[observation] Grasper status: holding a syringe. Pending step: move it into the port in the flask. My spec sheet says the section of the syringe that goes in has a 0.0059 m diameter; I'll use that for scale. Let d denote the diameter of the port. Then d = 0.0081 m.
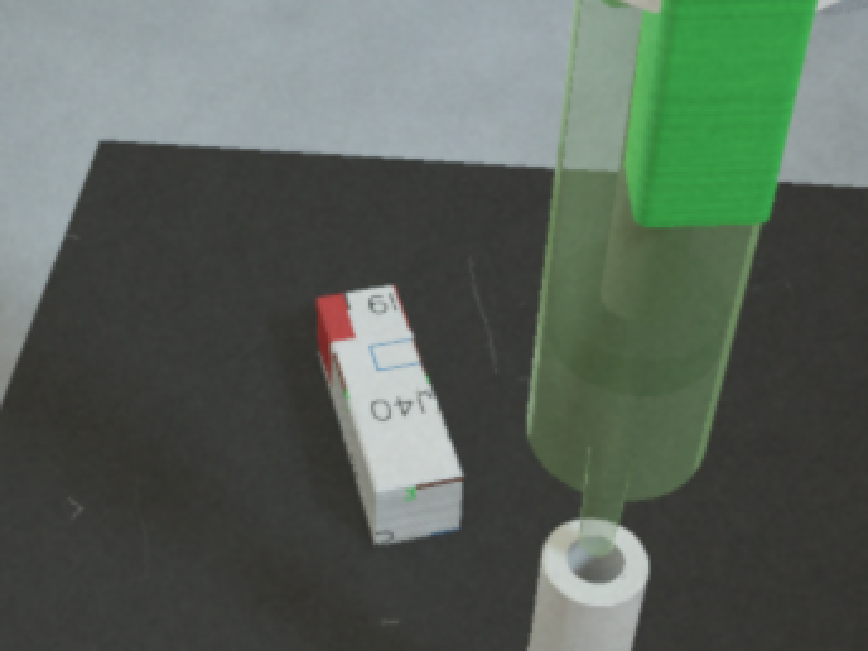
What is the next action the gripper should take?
It's lined up and straight, so guide it straight in.
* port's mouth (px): (595, 559)
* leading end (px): (595, 541)
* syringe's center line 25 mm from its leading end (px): (617, 422)
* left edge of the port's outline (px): (566, 553)
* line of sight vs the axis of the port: 36 degrees
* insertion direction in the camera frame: [0.03, 0.71, 0.71]
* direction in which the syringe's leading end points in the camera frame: [0.03, 0.71, 0.71]
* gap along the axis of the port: 4.2 mm
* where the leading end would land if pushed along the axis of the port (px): (592, 559)
